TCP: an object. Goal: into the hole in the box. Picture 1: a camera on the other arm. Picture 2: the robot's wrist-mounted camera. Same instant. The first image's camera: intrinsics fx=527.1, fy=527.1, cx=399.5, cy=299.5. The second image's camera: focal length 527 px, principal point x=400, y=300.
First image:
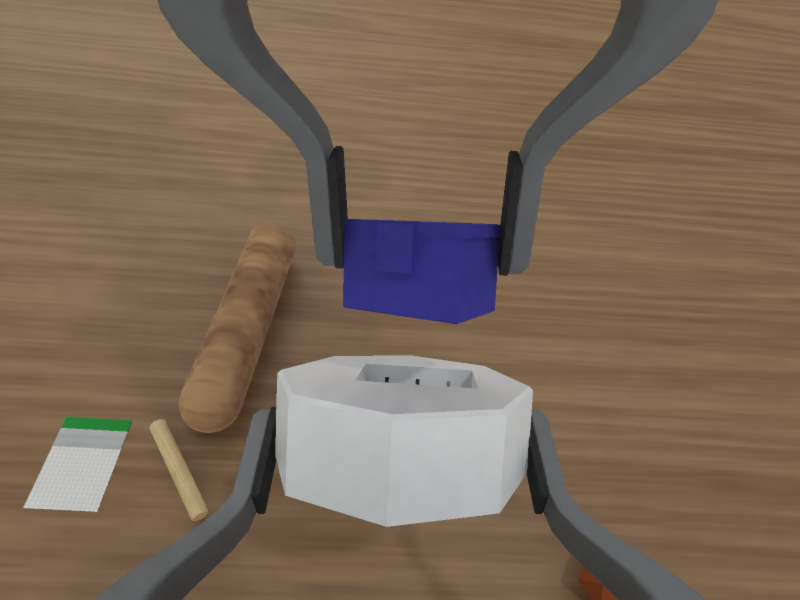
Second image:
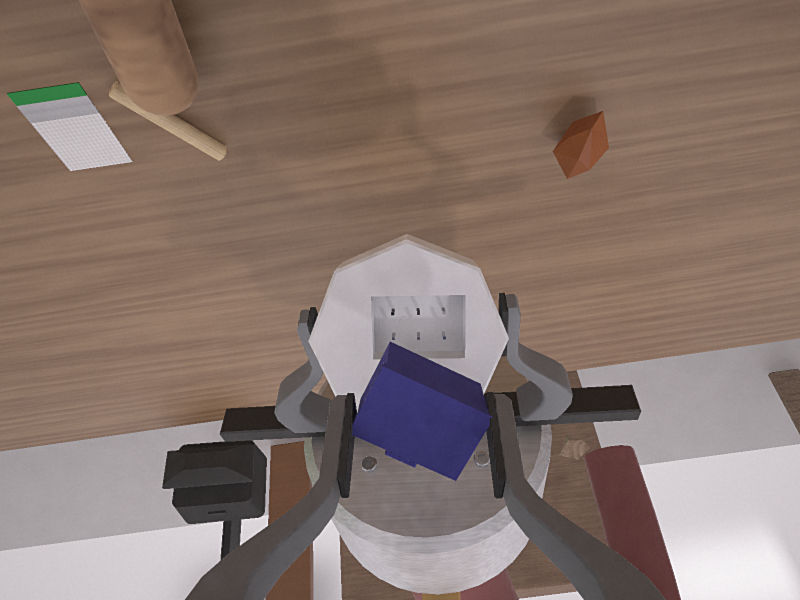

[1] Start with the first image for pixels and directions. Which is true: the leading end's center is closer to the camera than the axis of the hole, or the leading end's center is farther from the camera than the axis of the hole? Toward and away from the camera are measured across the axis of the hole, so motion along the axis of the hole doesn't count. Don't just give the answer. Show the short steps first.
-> The first image: leading end at x=419, y=309, hole at x=417, y=375
The second image: leading end at x=420, y=390, hole at x=418, y=327
Let g be the gap along the axis, d the offset away from the first image's camera, and s the offset to the right in the first image
s ≈ -0.3 mm
In the first image it looks 10.8 mm out along the axis: 0.98 g + 0.22 d = 10.8
In the second image it looks 13.2 mm out along the axis: 0.25 g - 0.97 d + 0.01 s = 13.2
Solving: g = 13.3 mm, d = -10.2 mm
Answer: Closer
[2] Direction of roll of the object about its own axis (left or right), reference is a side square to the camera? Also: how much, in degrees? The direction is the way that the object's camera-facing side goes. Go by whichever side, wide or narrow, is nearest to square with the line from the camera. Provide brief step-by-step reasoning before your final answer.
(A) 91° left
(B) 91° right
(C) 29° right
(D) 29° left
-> Across its leading end, its midline runs from x=367, y=302 to x=477, y=317
Square to the camera, that would run from x=356, y=307 to x=482, y=312
So it's rolled about 29° left
Answer: D
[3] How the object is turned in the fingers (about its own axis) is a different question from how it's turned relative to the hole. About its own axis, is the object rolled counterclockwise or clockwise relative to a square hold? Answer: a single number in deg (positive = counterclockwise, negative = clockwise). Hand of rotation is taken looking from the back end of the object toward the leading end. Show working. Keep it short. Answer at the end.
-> Across its leading end, its midline runs from x=367, y=302 to x=477, y=317
Square in the fingers, that would run from x=357, y=306 to x=482, y=312
So it's rolled about 27° clockwise
Answer: -27
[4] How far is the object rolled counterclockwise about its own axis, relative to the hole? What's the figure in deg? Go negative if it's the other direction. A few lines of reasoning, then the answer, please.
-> Across its leading end, its midline runs from x=367, y=302 to x=477, y=317
Matched to the hole, that would run from x=357, y=306 to x=482, y=312
So it's rolled about 27° clockwise
Answer: -27
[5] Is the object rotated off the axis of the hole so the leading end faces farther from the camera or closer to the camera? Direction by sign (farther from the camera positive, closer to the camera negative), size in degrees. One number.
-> +4
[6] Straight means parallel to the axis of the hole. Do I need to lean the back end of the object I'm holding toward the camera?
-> No.
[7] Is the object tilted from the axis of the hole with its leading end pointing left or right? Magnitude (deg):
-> Right, 1°
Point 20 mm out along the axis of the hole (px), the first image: x=423, y=268
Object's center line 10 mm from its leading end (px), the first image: x=421, y=249
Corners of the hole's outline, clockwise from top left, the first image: x=366, y=363, x=472, y=370, x=478, y=388, x=354, y=380
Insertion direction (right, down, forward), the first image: [-0.05, 1.00, 0.08]
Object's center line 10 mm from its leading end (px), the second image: x=420, y=413
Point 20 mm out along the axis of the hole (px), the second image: x=419, y=353
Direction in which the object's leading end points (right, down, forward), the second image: [0.03, -0.27, 0.96]
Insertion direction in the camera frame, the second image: [0.02, -0.20, 0.98]
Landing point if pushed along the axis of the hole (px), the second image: x=419, y=369
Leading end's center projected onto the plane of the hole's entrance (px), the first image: x=415, y=388
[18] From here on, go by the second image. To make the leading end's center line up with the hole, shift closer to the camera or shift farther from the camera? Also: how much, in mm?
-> Closer, 10.2 mm
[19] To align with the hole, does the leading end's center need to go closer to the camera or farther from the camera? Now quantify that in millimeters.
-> Closer, 10.2 mm
